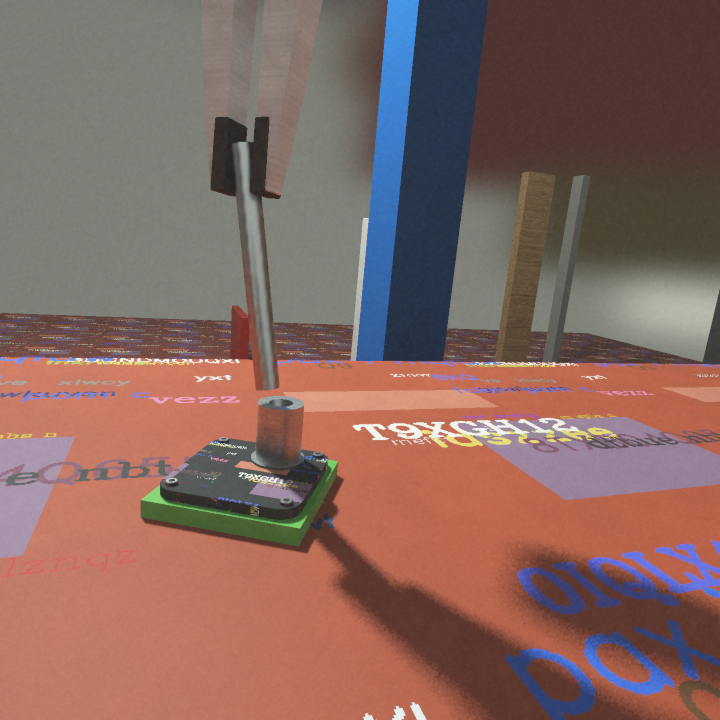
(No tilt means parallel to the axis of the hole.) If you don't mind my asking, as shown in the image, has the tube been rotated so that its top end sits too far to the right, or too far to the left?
Its top end sits 8.5° too far to the left.
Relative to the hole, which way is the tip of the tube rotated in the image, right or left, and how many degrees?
Right, 8.5 degrees
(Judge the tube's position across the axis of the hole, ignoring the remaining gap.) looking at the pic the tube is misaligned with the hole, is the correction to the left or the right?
to the right
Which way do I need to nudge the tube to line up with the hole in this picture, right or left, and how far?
Right, 6.4 mm
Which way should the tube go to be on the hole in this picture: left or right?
right
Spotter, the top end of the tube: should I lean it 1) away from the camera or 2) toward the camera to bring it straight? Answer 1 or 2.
2
